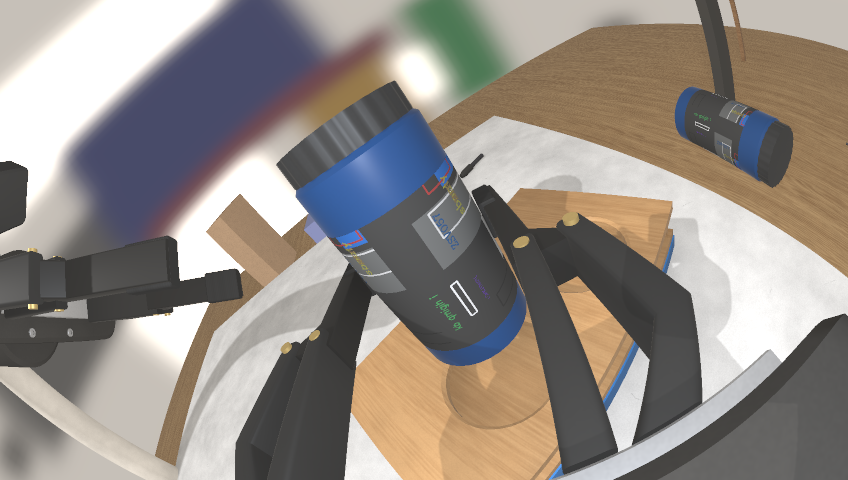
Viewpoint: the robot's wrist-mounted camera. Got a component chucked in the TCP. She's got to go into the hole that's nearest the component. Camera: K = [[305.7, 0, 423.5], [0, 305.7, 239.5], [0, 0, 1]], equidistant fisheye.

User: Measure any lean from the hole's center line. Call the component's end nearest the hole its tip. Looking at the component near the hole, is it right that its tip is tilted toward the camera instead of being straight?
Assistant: Yes
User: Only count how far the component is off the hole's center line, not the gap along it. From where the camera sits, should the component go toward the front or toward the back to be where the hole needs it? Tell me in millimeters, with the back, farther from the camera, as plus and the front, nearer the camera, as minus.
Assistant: -22.0 mm
